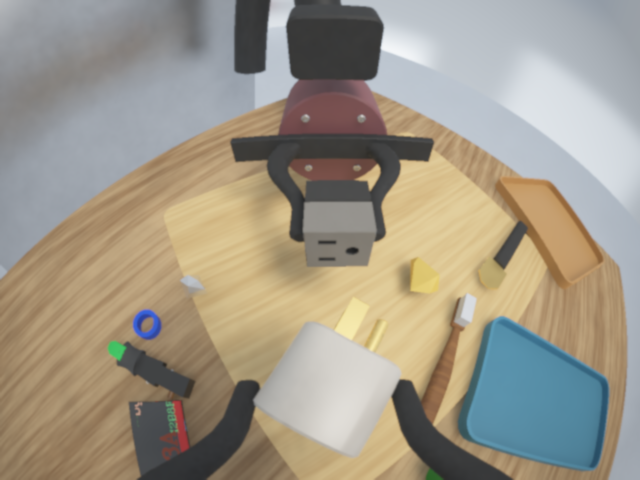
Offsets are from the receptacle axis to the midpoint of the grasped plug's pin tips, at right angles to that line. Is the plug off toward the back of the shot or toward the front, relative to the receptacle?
Toward the front

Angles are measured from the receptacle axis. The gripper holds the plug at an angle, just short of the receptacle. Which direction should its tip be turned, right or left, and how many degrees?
Left, 29.3 degrees

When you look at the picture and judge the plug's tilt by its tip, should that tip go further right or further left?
The tip should go further left.

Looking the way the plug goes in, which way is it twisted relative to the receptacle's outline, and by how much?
Clockwise, 8.9°

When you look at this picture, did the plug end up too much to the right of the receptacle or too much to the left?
right

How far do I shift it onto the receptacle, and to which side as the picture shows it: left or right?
10.3 mm to the left

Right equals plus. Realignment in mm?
-10.3 mm
